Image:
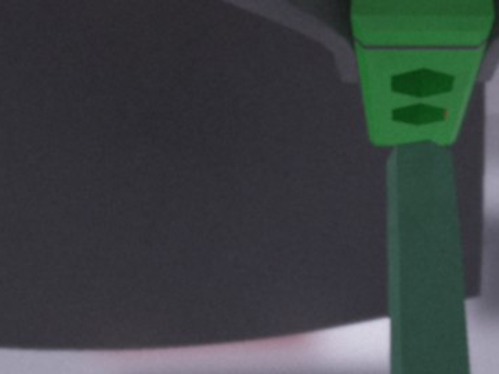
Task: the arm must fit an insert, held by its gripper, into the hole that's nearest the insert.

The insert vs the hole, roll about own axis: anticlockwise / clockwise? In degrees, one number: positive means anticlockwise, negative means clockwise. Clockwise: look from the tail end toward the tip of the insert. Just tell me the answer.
-17
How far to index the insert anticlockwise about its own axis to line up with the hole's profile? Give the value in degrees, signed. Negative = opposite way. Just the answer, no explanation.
17
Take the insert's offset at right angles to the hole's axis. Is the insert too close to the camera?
No.
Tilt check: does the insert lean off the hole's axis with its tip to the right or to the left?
Left
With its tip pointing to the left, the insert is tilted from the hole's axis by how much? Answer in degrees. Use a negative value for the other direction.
2
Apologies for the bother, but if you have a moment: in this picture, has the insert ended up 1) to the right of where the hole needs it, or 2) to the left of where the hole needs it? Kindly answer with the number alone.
2
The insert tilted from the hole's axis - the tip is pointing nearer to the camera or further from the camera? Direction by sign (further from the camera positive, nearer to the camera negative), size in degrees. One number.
17
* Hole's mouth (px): [422, 84]
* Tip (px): [418, 157]
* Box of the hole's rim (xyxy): [390, 68, 455, 97]
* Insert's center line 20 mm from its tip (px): [423, 249]
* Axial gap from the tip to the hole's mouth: 15.4 mm
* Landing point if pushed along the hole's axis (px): [417, 87]
